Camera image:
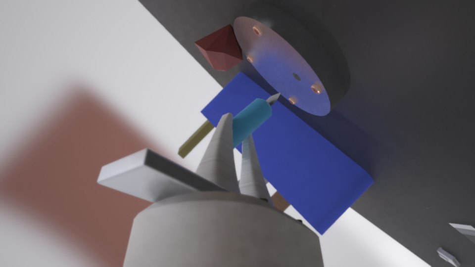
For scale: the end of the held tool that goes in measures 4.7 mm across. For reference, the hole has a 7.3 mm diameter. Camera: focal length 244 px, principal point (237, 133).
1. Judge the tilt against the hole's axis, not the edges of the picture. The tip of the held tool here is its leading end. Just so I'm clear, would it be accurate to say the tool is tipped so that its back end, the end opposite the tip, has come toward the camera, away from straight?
Yes
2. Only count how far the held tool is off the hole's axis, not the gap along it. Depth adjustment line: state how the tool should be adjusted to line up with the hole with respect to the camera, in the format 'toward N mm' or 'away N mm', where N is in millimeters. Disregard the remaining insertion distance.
away 7.9 mm
